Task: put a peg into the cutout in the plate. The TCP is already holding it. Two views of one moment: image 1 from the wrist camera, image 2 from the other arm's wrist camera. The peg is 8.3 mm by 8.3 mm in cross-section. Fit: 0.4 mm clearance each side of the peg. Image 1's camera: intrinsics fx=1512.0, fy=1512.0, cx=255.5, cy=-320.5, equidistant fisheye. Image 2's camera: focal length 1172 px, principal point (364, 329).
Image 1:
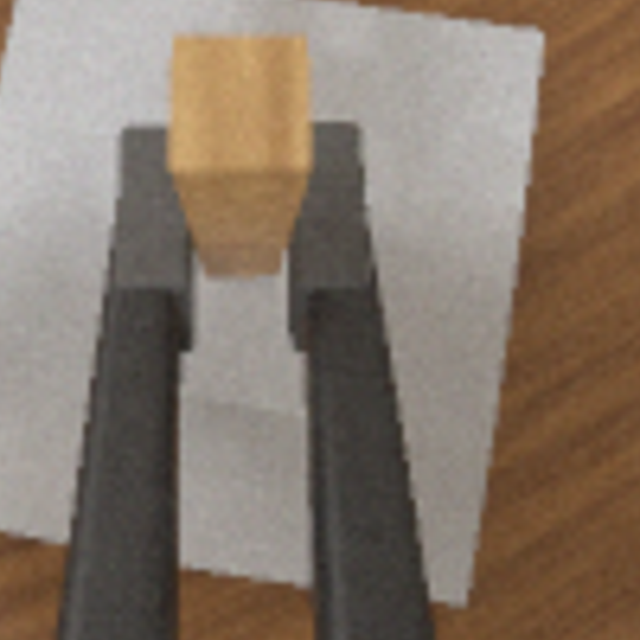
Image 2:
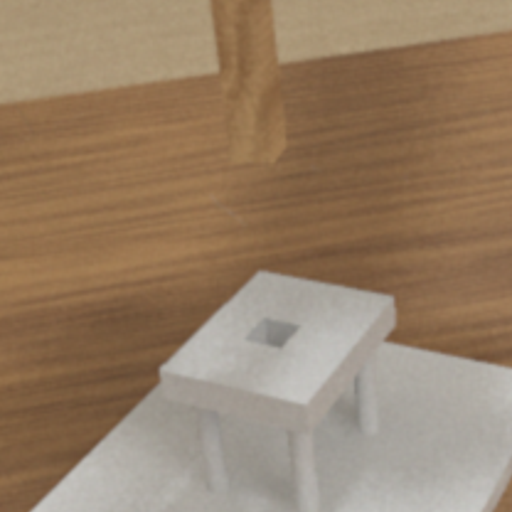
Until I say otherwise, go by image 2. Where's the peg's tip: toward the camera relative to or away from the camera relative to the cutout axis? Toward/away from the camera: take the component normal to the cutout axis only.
away

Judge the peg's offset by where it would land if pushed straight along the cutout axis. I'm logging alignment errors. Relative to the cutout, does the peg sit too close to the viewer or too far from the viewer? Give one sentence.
It sits too far from the viewer.

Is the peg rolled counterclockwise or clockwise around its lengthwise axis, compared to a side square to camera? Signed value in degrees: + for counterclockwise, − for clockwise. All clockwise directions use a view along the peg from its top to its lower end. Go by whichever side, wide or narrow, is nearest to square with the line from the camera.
-22

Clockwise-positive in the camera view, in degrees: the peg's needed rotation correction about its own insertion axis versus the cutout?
10°

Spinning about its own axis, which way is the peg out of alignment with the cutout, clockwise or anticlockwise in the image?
It's out anticlockwise.

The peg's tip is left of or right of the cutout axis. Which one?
right

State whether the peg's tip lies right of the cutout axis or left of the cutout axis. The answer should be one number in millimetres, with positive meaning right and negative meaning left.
+1.6
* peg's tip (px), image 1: (241, 241)
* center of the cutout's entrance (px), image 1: (248, 254)
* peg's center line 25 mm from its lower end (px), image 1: (241, 217)
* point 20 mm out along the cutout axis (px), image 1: (248, 241)
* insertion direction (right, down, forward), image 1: [-0.01, 0.45, 0.89]
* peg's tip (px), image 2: (259, 153)
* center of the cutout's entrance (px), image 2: (272, 332)
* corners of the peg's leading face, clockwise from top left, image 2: (246, 143), (286, 145), (272, 164), (231, 161)
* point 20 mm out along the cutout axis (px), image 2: (262, 248)
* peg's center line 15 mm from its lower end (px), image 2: (250, 78)
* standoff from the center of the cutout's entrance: 39.6 mm
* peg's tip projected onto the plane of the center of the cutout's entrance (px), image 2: (279, 327)
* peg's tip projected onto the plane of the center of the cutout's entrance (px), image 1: (241, 268)

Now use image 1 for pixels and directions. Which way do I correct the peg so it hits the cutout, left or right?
right

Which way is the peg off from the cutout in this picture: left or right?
left
